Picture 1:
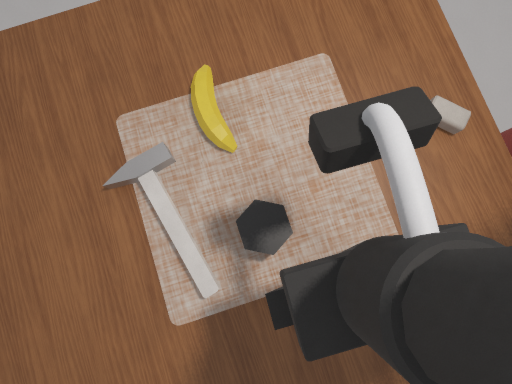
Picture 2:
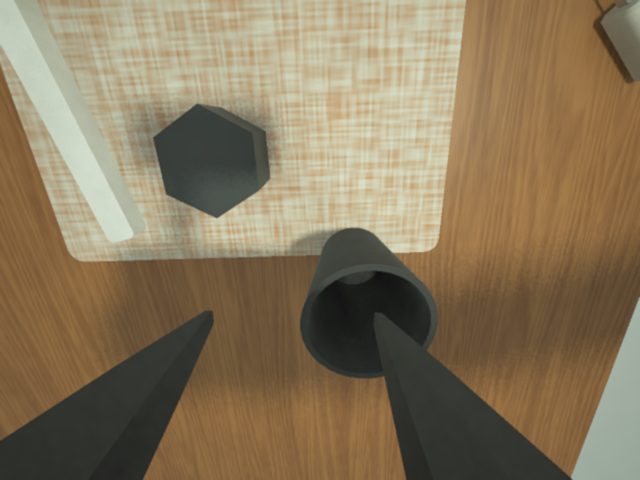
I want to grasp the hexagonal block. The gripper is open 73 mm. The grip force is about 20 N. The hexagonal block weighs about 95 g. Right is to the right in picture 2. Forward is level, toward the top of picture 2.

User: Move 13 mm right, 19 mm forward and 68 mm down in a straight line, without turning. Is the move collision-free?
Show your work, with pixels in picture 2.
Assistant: Path of the gripper's tip: (293, 317) to (322, 228)
Height above the table: 99 mm to 31 mm
After 31 mm, a finger hits the cup at (400, 276).
Answer: No.
